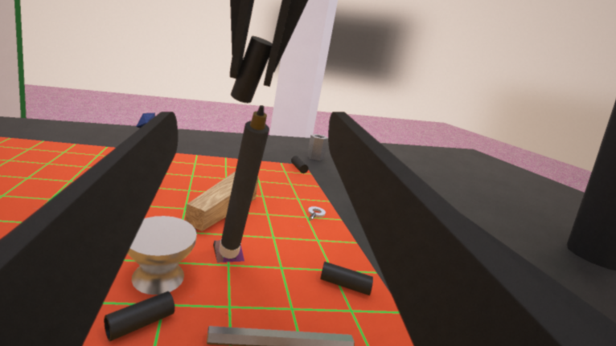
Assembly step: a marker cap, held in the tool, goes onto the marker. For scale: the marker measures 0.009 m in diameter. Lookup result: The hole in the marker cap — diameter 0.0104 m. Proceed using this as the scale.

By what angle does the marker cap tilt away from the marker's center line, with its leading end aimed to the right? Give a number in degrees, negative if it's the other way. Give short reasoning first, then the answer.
Leading end at (240, 98)
30 mm back along its center line: (259, 48)
If it were straight, that would be at (250, 46)
The difference has a component of 9.2 px to the right
At about 1.91 px/mm, that's 9.2 / 1.91 = 4.8 mm
Its rear end leans asin(4.8 / 30) = 9° that way, so its leading end points to the left
So: -9

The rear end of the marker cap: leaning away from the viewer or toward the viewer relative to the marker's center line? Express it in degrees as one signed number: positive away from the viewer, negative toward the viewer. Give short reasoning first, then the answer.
Leading end at (240, 98)
30 mm back along its center line: (259, 48)
If it were straight, that would be at (250, 46)
The difference has a component of 1.1 px away from the viewer
At about 0.51 px/mm, that's 1.1 / 0.51 = 2.2 mm
Its rear end leans asin(2.2 / 30) = 4° that way, so its leading end points toward the viewer
So: 4

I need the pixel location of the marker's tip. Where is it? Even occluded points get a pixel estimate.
(262, 106)

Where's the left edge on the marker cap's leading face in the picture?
(230, 94)

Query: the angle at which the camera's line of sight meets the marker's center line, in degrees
66°

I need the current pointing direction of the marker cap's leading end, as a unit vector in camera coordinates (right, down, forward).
[-0.36, 0.83, 0.42]

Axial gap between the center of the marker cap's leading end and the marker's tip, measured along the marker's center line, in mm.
2.6 mm

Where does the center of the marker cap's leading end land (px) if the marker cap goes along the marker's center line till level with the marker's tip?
(240, 102)
